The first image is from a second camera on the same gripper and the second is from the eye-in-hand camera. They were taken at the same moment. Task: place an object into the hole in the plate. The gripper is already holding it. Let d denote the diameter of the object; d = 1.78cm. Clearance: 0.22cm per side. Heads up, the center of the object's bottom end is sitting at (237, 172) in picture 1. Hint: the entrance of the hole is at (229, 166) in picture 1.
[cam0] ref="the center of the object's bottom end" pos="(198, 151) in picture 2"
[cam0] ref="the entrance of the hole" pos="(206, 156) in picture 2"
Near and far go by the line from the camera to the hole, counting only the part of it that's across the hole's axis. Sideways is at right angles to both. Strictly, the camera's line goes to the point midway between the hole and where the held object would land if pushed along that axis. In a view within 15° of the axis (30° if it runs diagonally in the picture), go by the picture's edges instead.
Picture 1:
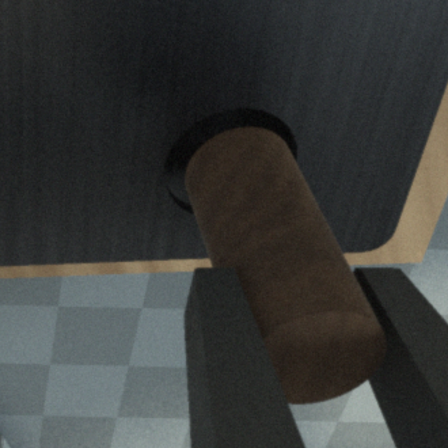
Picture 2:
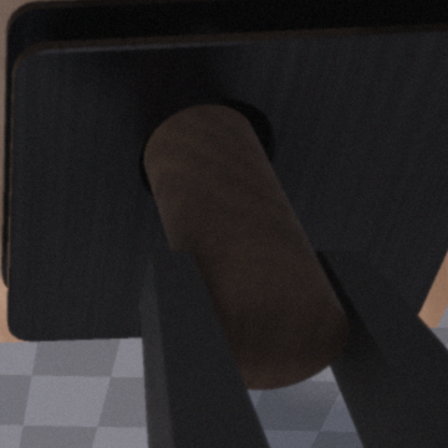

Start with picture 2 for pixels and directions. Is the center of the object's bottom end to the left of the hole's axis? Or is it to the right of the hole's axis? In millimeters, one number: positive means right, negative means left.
-0.8

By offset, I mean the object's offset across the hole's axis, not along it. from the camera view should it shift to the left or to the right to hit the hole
to the right

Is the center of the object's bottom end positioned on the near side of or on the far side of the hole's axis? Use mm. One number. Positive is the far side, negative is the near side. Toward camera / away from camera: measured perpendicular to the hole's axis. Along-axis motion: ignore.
-1.8
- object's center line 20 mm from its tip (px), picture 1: (268, 246)
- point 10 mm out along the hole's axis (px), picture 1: (243, 200)
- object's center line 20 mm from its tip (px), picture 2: (229, 227)
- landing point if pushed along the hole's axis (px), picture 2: (198, 150)
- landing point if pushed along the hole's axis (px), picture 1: (237, 171)
